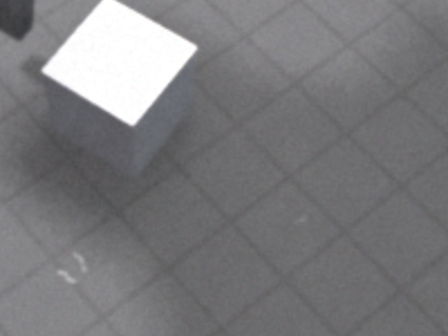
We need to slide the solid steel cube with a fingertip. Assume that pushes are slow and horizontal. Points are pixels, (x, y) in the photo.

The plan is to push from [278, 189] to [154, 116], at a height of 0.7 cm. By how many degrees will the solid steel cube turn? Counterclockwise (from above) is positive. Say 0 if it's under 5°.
0
